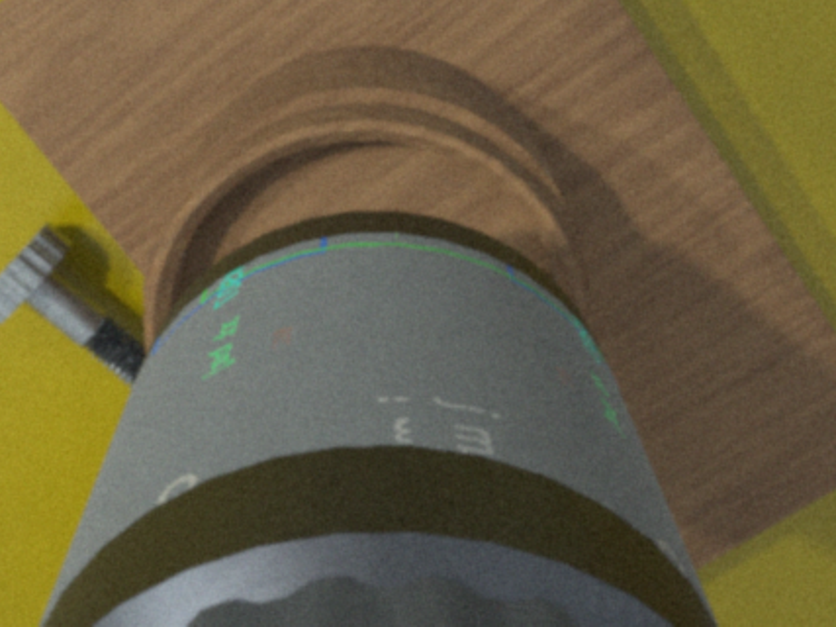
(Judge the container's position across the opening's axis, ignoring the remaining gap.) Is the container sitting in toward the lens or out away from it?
in

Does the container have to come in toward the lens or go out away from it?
out

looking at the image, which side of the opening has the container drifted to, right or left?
right

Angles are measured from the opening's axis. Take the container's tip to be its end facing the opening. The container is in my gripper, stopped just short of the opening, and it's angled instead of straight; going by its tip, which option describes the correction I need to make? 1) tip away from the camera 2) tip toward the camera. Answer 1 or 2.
1

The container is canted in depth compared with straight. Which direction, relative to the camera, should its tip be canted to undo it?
Away from the camera
